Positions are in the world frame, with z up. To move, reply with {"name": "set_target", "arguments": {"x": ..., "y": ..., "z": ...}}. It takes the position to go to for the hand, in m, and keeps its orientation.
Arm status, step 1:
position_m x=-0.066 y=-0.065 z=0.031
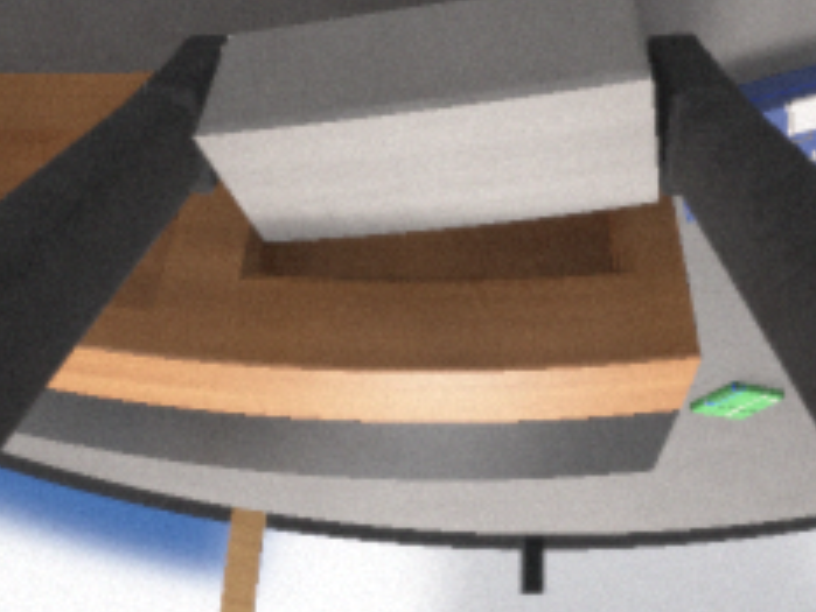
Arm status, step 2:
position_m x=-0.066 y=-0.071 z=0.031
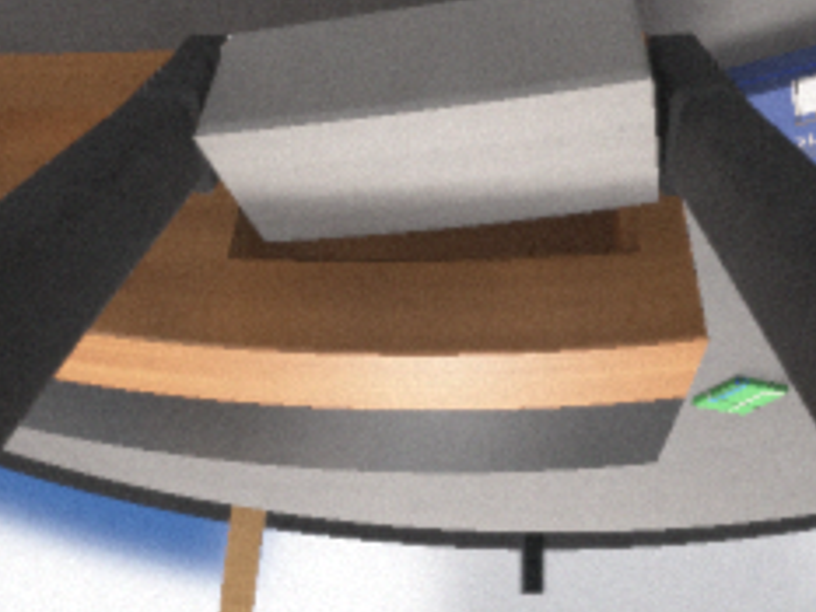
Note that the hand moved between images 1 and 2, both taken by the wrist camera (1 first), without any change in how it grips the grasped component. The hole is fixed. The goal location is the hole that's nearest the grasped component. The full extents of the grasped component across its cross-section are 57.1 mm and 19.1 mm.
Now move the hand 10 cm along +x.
{"name": "set_target", "arguments": {"x": 0.034, "y": -0.071, "z": 0.031}}
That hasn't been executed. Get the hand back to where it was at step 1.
{"name": "set_target", "arguments": {"x": -0.066, "y": -0.065, "z": 0.031}}
